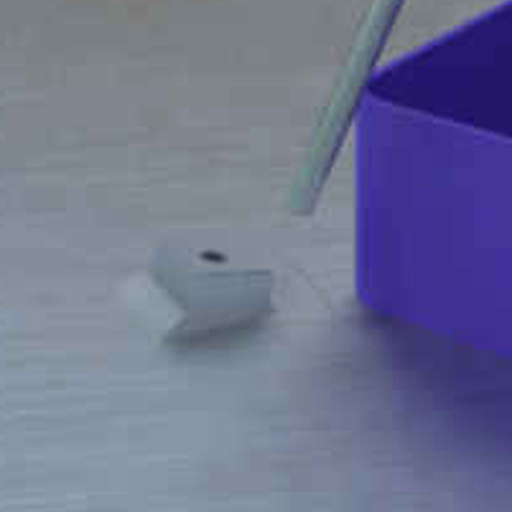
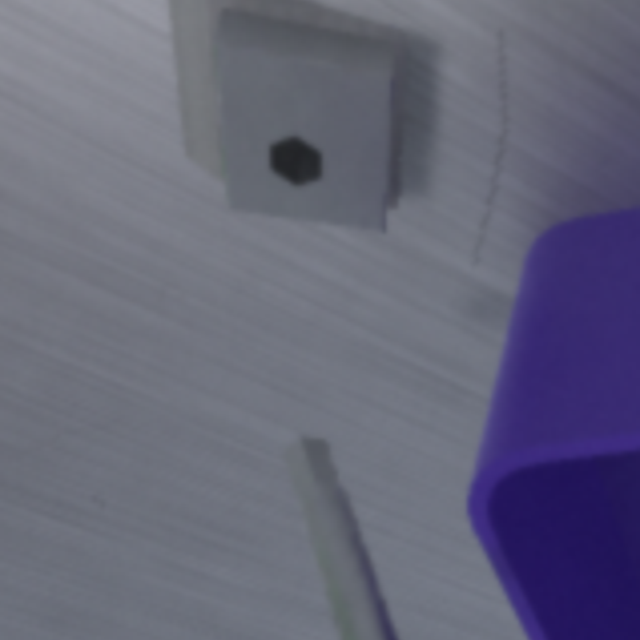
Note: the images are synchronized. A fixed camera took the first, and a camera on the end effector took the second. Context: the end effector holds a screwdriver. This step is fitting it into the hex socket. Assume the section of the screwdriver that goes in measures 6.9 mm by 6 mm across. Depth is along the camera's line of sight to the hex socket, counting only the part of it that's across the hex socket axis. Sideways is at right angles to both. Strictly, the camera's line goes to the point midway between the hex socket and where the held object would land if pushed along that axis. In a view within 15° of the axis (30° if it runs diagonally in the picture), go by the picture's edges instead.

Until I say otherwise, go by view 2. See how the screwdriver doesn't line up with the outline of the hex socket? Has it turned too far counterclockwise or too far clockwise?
counterclockwise

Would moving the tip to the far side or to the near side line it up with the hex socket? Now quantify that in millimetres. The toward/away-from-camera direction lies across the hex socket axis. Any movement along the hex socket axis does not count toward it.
Near side, 30.0 mm

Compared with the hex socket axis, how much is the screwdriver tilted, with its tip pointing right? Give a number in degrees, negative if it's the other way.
-15

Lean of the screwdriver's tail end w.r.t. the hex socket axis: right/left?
Right
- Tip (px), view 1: (296, 211)
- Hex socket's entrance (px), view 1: (214, 256)
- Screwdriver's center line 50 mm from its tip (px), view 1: (383, 10)
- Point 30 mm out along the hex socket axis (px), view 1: (235, 139)
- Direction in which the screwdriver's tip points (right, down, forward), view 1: [-0.39, 0.92, 0.08]
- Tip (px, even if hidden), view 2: (307, 451)
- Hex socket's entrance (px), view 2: (296, 161)
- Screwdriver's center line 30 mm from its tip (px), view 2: (359, 609)
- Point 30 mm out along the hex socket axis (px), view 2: (280, 294)
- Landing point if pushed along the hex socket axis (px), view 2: (315, 343)
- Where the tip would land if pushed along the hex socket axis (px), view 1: (277, 311)
